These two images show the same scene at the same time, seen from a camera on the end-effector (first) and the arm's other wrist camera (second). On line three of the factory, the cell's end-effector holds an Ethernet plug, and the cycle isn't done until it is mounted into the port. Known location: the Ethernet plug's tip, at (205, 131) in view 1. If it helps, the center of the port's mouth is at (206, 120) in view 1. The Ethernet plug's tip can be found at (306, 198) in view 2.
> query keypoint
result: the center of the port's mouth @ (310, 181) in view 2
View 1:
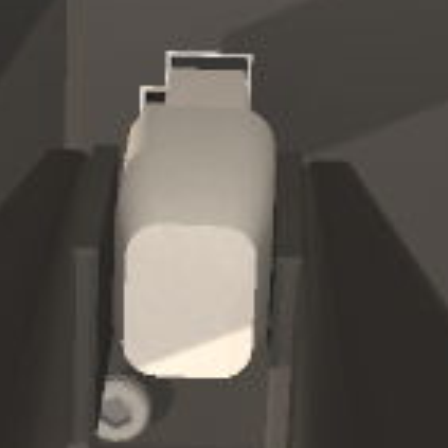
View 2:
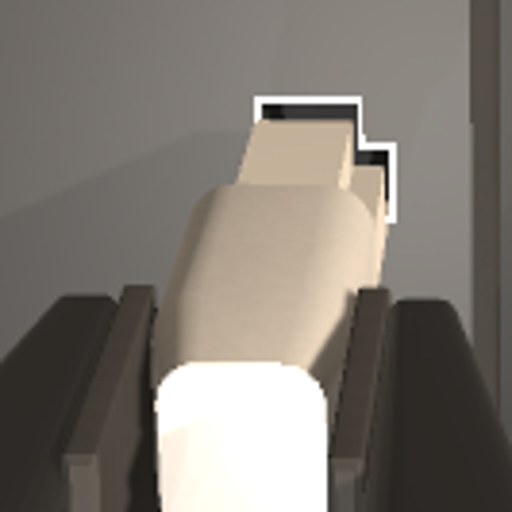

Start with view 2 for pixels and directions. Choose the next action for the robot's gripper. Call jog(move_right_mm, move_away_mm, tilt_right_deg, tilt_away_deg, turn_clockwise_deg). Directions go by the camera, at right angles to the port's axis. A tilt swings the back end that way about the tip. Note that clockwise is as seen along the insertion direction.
jog(0.0, 0.0, 0, 0, 0)
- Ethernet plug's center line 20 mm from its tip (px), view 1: (197, 214)
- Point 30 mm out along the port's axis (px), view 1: (194, 246)
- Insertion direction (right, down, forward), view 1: [0.13, -0.40, 0.91]
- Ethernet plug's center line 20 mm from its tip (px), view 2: (275, 324)
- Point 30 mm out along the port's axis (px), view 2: (263, 375)
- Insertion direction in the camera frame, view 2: [0.07, -0.31, 0.95]
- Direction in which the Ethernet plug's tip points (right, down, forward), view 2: [0.07, -0.31, 0.95]
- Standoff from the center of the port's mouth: 0.0031 m
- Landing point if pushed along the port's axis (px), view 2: (310, 180)
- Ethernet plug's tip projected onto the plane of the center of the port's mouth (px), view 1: (206, 120)
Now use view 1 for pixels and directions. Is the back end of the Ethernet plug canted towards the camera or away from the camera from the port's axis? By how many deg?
0°
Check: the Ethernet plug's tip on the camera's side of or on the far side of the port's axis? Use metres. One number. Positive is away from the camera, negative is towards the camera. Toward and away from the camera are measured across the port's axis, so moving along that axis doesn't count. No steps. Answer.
0.0000
